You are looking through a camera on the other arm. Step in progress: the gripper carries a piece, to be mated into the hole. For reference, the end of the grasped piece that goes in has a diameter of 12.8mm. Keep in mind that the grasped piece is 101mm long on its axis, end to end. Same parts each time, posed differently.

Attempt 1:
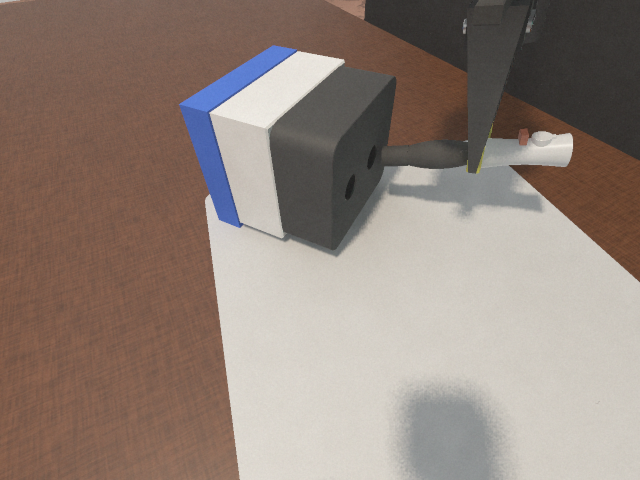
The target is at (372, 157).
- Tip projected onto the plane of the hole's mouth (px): (376, 154)
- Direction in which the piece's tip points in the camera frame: [-0.95, -0.05, 0.31]

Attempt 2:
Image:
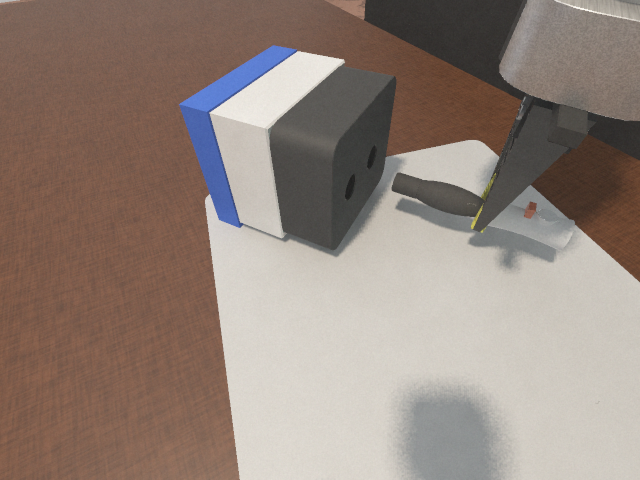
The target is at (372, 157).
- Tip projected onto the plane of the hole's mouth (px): (371, 174)
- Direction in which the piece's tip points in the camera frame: [-0.89, -0.35, 0.29]

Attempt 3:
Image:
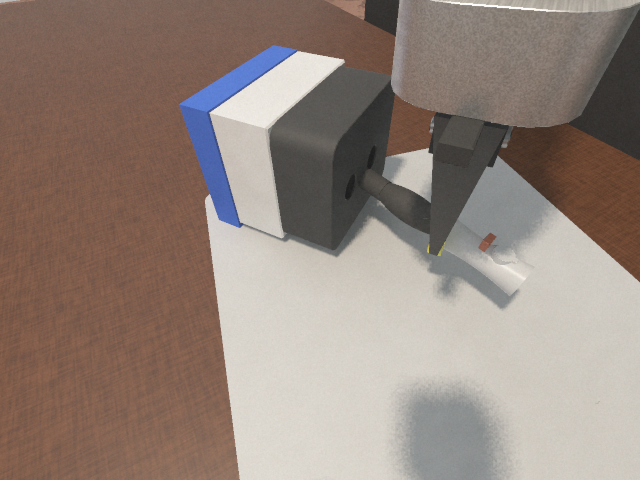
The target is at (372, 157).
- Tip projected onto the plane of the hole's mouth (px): (361, 177)
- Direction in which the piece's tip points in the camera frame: [-0.70, -0.58, 0.43]

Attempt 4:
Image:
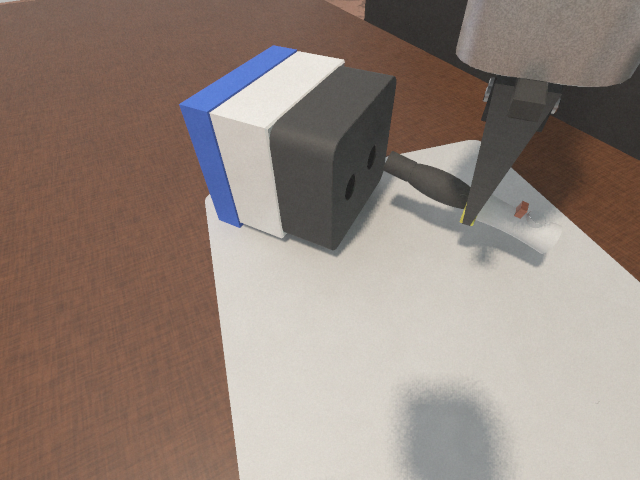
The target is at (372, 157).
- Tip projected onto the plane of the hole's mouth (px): (370, 155)
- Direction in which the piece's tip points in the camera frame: [-0.86, -0.48, 0.16]

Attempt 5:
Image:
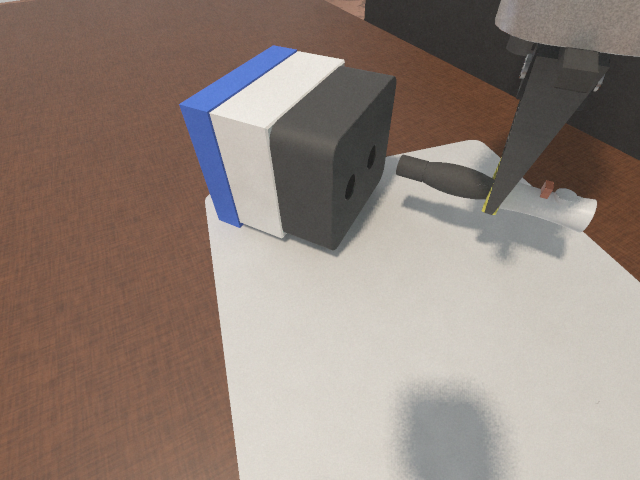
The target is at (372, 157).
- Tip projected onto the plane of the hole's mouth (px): (372, 157)
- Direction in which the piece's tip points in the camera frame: [-0.89, -0.34, 0.31]

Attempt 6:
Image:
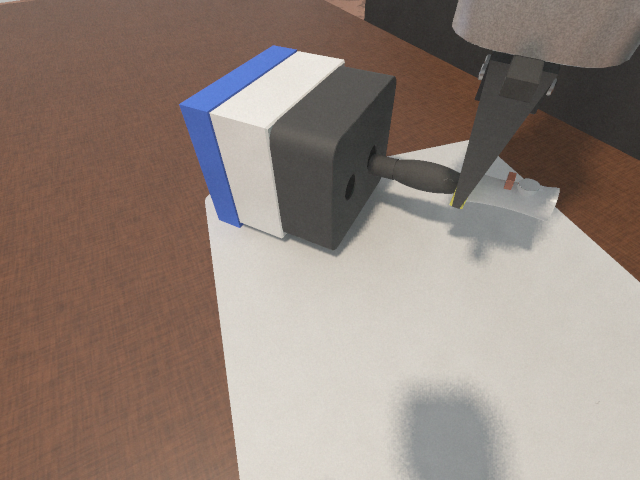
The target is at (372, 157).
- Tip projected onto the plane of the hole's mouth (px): (370, 163)
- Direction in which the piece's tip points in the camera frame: [-0.88, -0.30, 0.37]

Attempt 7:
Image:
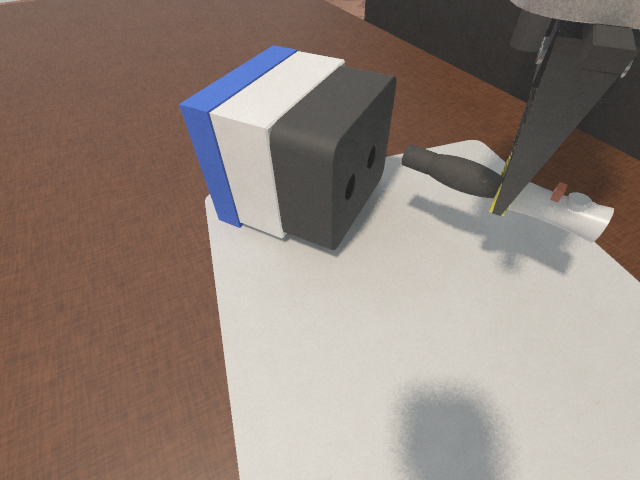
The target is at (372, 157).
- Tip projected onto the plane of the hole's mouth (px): (373, 145)
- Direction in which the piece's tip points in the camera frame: [-0.81, -0.43, 0.39]

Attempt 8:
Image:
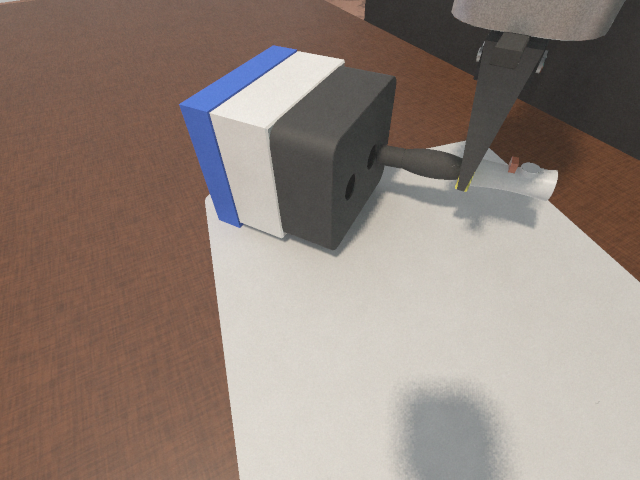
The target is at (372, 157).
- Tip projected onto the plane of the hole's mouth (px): (378, 154)
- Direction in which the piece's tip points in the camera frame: [-0.93, -0.25, 0.28]
